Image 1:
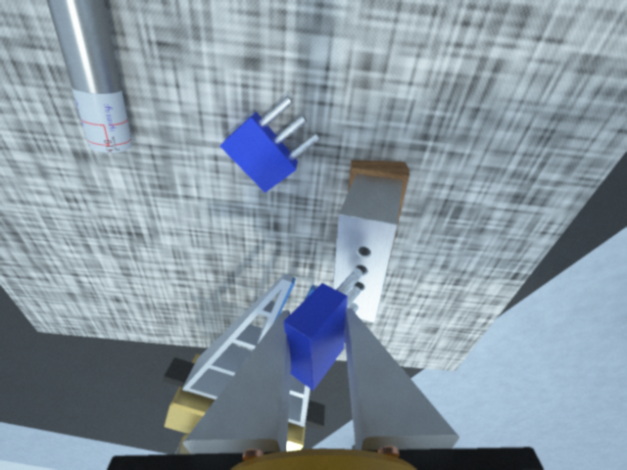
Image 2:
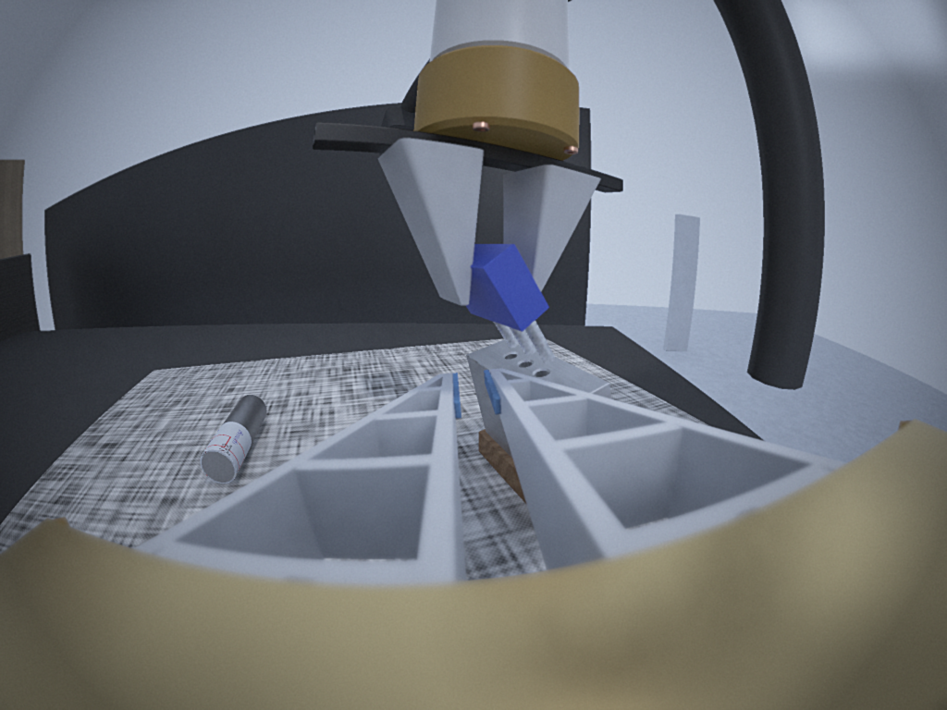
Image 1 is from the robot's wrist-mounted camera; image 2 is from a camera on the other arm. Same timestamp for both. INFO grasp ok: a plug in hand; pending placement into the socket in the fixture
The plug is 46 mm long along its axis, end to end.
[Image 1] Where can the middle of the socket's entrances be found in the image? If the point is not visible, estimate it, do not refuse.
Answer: (361, 270)
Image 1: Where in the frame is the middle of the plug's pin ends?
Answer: (356, 290)
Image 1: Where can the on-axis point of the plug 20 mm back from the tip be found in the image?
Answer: (334, 316)
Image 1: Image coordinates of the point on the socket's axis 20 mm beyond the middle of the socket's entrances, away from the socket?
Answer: (353, 299)
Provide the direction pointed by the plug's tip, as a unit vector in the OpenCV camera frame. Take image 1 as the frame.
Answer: [0.60, -0.47, 0.64]
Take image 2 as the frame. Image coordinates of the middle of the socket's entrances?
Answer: (525, 363)
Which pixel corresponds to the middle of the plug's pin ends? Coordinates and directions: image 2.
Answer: (530, 351)
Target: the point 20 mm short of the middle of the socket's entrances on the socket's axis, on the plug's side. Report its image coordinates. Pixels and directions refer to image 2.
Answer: (516, 319)
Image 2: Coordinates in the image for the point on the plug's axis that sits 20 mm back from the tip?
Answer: (507, 312)
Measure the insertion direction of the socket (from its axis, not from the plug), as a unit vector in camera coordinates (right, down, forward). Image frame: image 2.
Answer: [0.22, 0.90, 0.37]
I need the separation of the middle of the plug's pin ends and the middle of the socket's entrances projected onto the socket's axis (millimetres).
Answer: 8
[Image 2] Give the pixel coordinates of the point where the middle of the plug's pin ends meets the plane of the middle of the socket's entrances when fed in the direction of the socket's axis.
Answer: (533, 368)
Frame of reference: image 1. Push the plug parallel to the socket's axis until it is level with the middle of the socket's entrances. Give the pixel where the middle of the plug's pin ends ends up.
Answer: (359, 279)
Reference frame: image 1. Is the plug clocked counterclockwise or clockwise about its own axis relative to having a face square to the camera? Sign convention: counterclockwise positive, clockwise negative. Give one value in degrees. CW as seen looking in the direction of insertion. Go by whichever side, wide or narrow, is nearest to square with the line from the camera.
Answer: 23.2
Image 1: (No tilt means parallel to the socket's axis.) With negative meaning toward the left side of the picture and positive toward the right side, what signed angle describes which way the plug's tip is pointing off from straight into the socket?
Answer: +19.8°
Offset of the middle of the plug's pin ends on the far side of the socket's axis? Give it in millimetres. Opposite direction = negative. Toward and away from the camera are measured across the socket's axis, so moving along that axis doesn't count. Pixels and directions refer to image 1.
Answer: 7
